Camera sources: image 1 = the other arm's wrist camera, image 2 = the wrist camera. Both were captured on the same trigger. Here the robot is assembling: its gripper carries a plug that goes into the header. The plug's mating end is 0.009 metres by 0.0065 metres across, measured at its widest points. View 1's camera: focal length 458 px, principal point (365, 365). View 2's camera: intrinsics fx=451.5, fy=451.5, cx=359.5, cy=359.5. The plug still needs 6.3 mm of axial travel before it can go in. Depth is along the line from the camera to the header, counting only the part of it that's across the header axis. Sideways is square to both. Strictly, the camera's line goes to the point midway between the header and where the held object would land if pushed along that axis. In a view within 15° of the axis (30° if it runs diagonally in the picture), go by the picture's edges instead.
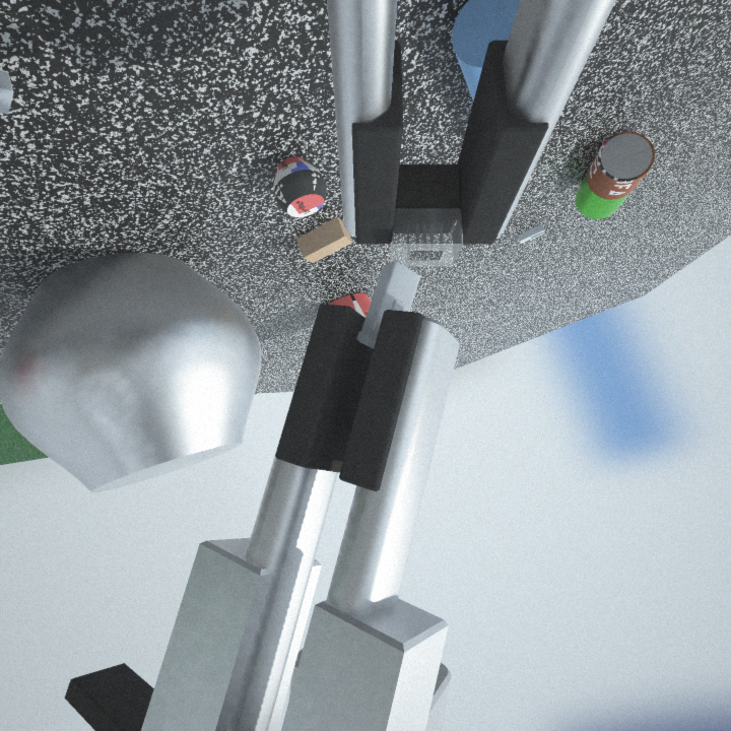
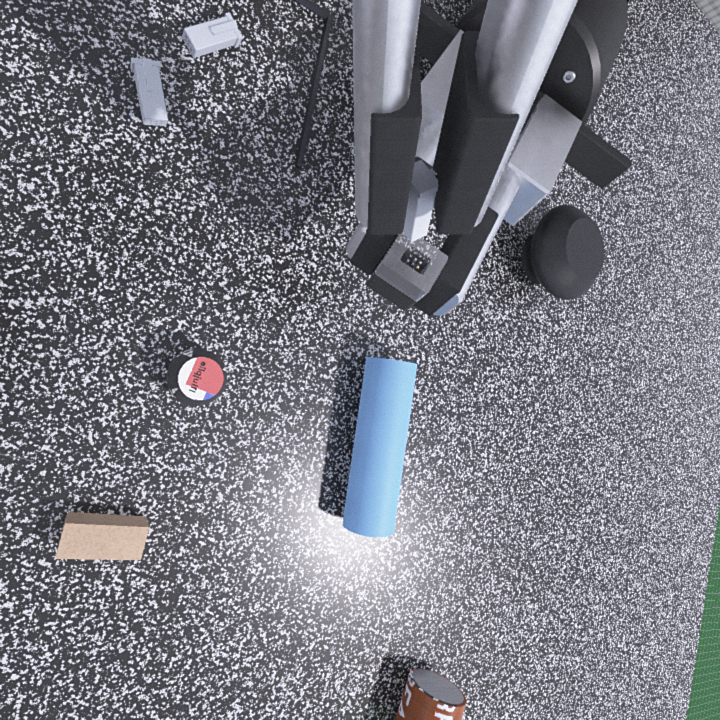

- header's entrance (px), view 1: (425, 255)
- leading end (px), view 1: (401, 270)
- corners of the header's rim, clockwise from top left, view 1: (409, 250), (443, 250), (439, 260), (407, 260)
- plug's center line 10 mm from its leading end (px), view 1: (391, 303)
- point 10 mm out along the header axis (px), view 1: (425, 289)
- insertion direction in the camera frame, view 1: [0.00, -0.99, 0.16]
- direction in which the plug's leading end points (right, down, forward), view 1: [0.30, -0.92, 0.24]
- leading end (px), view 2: (411, 229)
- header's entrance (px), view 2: (416, 259)
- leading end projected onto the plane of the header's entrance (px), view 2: (405, 237)
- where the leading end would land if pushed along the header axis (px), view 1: (401, 248)
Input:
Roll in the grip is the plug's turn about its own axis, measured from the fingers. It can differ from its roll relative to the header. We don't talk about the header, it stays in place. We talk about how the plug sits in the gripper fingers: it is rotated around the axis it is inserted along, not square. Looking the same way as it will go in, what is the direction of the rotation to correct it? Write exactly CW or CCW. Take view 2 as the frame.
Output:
CW
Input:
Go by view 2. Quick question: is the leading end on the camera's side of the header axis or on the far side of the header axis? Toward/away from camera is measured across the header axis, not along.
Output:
far side
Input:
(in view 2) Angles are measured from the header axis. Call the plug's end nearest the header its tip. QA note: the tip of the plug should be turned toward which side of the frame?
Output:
Left
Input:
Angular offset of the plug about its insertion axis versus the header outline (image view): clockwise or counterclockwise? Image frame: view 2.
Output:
clockwise
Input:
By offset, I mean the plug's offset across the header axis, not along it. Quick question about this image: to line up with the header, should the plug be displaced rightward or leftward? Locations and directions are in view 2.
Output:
It should be displaced rightward.
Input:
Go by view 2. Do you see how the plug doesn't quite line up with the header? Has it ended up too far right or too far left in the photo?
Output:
It's ended up too far left.
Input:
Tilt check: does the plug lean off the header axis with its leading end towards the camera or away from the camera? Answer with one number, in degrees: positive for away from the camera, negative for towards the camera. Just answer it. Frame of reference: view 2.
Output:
-3
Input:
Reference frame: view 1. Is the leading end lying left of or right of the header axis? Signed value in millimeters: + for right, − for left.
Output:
-6.5
